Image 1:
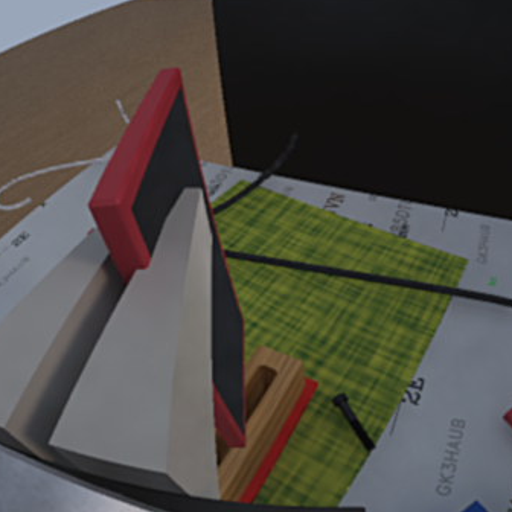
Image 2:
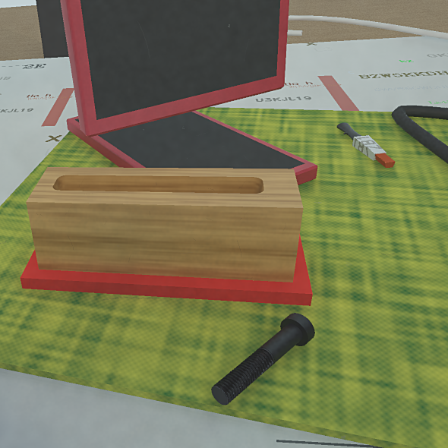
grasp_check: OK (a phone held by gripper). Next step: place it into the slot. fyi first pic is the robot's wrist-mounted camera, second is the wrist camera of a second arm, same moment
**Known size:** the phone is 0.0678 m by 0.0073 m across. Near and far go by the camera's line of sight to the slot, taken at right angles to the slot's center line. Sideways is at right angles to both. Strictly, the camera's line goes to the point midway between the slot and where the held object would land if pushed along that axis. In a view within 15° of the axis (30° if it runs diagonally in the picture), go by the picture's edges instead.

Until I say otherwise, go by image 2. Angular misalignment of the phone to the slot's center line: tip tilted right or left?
right
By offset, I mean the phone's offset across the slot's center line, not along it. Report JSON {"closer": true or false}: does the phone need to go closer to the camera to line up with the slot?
{"closer": false}
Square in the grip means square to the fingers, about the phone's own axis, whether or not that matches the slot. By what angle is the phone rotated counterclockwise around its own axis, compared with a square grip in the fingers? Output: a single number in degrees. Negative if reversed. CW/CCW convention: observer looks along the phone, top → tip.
7.6
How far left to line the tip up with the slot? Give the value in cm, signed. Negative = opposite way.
1.04
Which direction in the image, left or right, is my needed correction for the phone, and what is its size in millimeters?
Left, 10.4 mm
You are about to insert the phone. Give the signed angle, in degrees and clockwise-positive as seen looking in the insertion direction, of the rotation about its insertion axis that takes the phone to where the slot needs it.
+30.5°
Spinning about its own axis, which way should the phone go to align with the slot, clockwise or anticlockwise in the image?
It should go clockwise.
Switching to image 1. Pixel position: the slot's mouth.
(235, 420)
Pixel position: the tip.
(237, 380)
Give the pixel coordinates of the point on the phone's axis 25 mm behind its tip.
(225, 353)
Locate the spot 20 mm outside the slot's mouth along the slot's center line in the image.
(227, 403)
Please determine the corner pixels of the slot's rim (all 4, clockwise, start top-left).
(260, 363), (279, 371), (208, 484), (187, 472)
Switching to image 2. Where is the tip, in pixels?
(185, 109)
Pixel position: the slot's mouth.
(154, 183)
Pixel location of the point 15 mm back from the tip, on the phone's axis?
(183, 61)
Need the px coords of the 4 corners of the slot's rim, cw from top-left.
(59, 175), (262, 177), (264, 193), (50, 190)
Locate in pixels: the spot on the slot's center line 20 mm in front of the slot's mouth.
(152, 129)
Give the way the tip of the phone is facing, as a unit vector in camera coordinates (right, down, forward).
[0.13, 0.84, 0.52]
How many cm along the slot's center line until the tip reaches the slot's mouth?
2.67 cm
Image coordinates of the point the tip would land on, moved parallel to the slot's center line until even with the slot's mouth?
(185, 184)
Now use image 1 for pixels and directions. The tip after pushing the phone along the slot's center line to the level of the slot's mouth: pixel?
(246, 404)
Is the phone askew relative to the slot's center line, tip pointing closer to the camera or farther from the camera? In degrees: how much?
1.2 degrees farther
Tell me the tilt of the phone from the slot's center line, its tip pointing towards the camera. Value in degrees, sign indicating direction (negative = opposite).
-1.2
